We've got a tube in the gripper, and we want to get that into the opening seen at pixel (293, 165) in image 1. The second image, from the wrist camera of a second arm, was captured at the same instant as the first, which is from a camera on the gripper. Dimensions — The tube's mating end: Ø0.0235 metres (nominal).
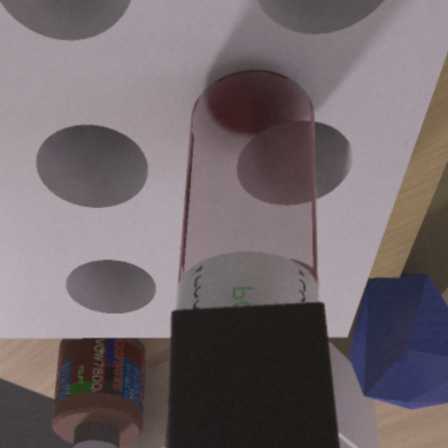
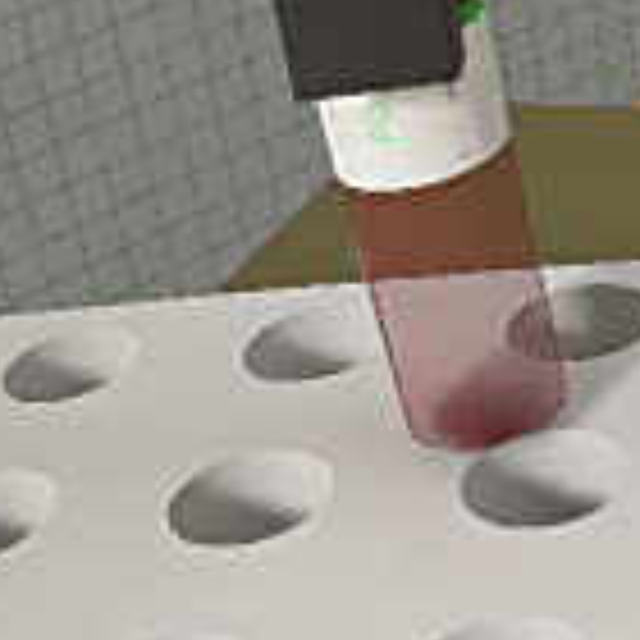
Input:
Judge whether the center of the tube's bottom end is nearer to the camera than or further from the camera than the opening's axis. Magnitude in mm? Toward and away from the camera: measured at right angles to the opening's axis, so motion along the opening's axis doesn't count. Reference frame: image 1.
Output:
Nearer, 16 mm

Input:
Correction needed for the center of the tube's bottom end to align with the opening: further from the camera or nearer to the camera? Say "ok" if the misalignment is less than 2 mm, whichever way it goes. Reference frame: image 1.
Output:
Further
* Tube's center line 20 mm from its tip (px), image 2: (456, 287)
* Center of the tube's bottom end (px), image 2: (488, 409)
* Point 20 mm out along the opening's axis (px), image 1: (300, 240)
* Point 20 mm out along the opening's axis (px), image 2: (523, 349)
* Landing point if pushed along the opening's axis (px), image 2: (491, 423)
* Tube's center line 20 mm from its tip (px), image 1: (249, 198)

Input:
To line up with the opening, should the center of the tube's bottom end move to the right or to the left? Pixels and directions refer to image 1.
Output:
Right

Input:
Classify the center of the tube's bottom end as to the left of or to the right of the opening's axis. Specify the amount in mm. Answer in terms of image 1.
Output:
Left, 8 mm
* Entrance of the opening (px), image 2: (546, 477)
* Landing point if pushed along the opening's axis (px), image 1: (251, 109)
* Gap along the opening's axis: 2 mm

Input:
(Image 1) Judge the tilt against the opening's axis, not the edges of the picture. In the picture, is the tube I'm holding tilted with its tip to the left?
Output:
No

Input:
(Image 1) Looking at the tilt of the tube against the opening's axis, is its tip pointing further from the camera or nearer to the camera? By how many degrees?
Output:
0°
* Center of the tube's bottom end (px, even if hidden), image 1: (252, 118)
